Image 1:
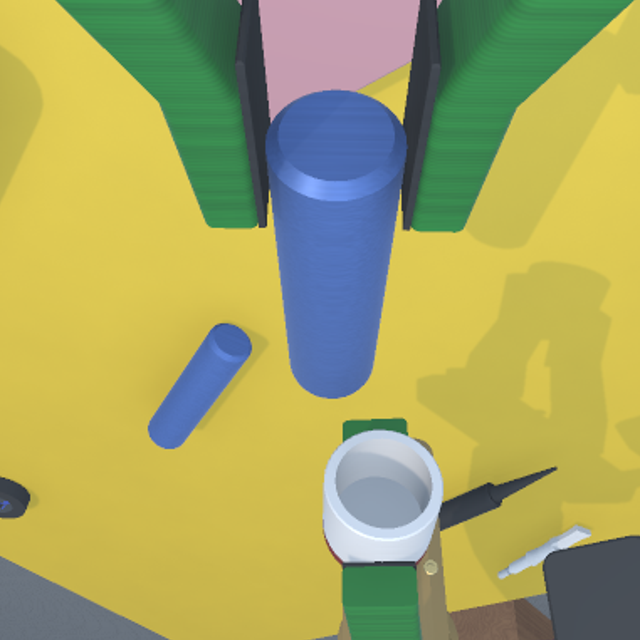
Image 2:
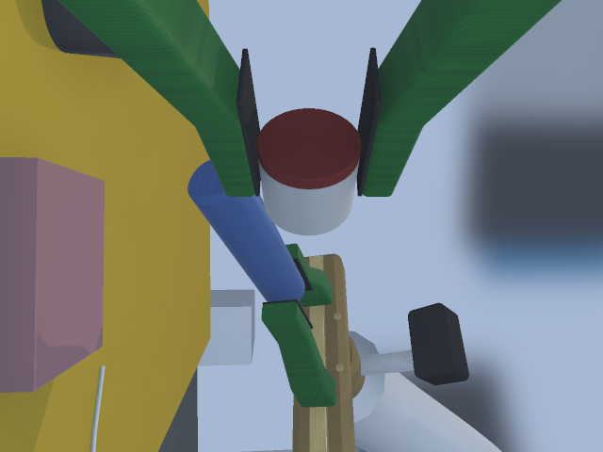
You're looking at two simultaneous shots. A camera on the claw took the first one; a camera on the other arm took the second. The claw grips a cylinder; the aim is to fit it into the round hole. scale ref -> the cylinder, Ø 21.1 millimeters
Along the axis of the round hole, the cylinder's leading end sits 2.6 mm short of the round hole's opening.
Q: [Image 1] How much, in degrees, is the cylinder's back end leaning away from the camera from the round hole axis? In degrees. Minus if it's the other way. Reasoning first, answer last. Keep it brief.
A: Leading end at (331, 361)
50 mm back along its center line: (333, 263)
If it were straight, that would be at (336, 216)
The difference has a component of 41.7 px toward the camera
At about 3.58 px/mm, that's 41.7 / 3.58 = 11.6 mm
Its back end leans asin(11.6 / 50) = 13° that way, so its leading end points away from the camera
Final answer: -13
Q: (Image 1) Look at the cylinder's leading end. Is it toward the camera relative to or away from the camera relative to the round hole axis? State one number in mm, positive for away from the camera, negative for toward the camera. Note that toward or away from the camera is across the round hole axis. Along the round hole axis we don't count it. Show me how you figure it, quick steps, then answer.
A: Image 1: leading end at (331, 361), round hole at (383, 481)
Image 2: leading end at (214, 175), round hole at (308, 200)
Let g be the gap along the axis, d the offset away from image 1's camera, and s the offset to the right in image 1
s ≈ -14.8 mm
In image 1 it looks 26.4 mm out along the axis: 0.45 g + 0.89 d + 0.09 s = 26.4
In image 2 it looks -7.6 mm out along the axis: 0.64 g + 0.07 d + 0.77 s = -7.6
Solving: g = 2.7 mm, d = 29.8 mm
Final answer: 29.8
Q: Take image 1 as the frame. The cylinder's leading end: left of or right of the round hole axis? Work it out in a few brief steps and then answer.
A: Leading end at (331, 361), round hole at (383, 481)
Gap along the axis ≈ 2.6 mm
Pushed straight in, it lands at (331, 367)
Its miss has a component of 61.6 px left
Scale that way ≈ 4.16 px/mm
Offset = 61.6 / 4.16 = 14.8 mm
Final answer: Left
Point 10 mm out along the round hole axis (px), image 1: (387, 460)
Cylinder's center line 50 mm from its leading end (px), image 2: (261, 252)
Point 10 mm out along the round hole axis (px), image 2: (307, 219)
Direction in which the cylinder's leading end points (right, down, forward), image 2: [-0.24, -0.56, -0.79]
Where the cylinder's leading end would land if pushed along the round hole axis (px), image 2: (213, 170)
